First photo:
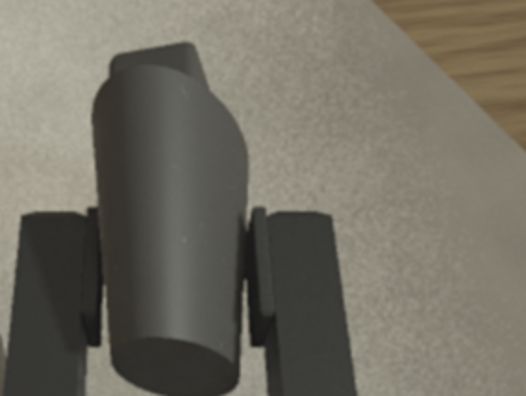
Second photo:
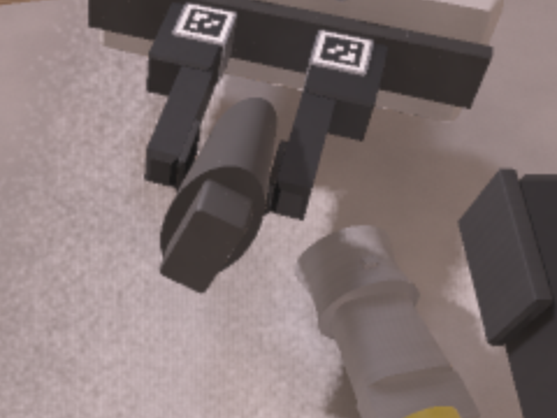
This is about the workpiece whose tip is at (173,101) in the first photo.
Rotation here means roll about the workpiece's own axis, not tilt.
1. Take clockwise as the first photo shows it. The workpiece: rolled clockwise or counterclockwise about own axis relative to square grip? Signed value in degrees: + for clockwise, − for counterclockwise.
-15

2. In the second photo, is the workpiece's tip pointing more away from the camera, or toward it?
toward

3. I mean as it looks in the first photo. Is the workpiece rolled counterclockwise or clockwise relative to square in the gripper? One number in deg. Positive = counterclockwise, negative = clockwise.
15
